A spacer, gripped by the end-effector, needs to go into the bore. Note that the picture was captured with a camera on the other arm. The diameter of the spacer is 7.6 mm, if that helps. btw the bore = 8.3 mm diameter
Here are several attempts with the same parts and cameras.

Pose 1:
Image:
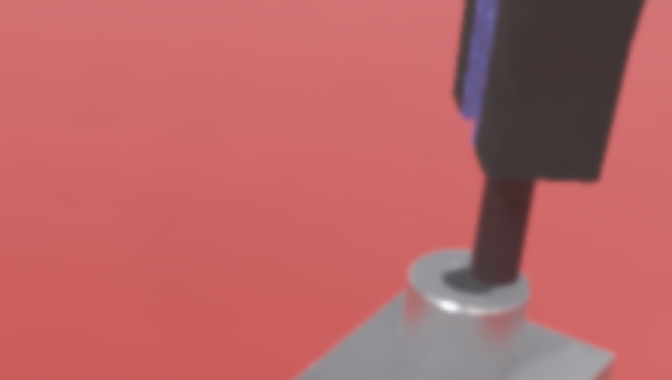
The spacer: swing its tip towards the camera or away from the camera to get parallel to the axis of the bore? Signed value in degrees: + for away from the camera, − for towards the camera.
0
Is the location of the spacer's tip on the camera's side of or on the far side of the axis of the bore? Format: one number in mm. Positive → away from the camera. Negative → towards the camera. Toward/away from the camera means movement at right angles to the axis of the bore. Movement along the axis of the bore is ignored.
-5.8
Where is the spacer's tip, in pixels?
(493, 273)
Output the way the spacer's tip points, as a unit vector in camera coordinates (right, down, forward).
[-0.08, 0.86, 0.51]

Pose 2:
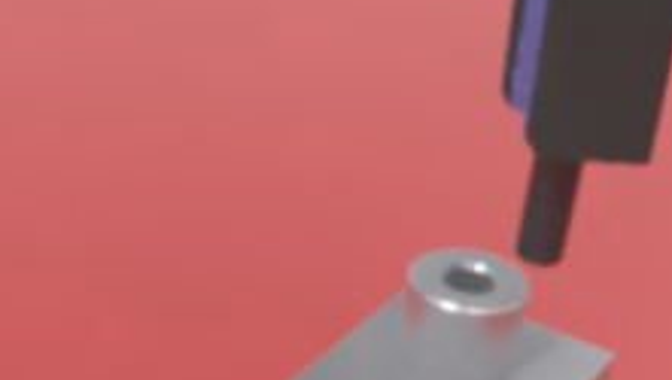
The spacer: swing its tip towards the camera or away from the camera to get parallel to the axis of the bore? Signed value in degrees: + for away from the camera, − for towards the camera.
-6
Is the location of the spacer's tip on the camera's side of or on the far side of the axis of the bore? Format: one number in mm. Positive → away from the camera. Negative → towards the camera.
2.5
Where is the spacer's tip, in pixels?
(538, 252)
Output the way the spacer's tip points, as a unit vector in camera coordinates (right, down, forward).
[-0.08, 0.79, 0.60]
